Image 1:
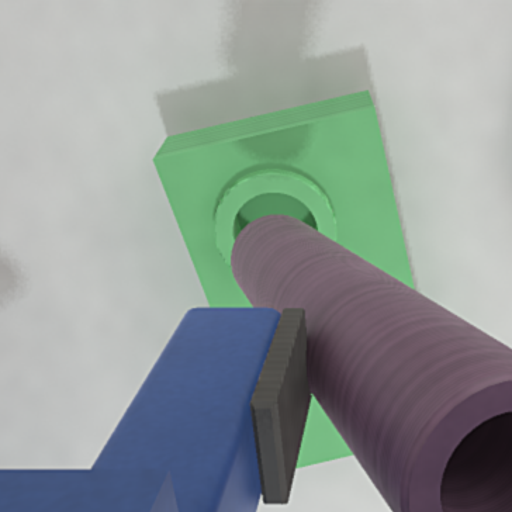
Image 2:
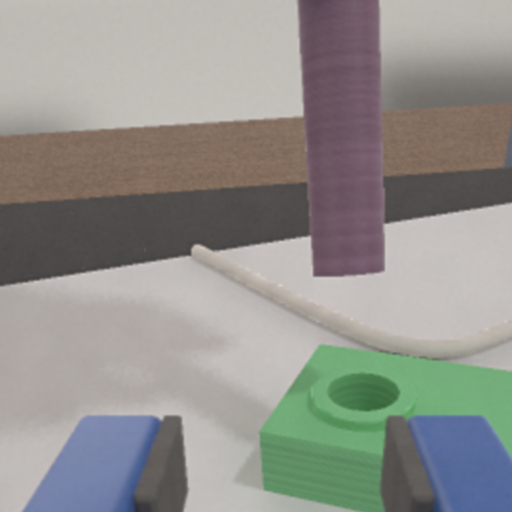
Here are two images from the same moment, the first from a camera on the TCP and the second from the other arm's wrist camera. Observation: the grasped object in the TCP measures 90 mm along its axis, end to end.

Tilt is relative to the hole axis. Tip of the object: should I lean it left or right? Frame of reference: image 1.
Right.

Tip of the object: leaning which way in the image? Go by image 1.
Left

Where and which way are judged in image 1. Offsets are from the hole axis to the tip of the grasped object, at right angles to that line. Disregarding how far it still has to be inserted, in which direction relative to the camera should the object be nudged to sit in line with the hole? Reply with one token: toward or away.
away

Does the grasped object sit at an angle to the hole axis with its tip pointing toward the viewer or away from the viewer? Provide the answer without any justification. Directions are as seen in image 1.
away

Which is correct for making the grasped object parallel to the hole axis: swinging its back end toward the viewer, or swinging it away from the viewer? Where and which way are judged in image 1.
away
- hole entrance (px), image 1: [275, 233]
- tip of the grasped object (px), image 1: [277, 260]
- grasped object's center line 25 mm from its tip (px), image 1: [308, 290]
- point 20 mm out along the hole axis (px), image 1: [272, 270]
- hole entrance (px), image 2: [363, 391]
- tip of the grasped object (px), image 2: [348, 273]
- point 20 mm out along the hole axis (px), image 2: [366, 319]
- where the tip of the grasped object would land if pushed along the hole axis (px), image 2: [345, 382]
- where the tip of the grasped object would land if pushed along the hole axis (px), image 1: [282, 206]

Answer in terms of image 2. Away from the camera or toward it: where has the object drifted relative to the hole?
Away from it

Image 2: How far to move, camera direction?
4.3 mm toward the camera.
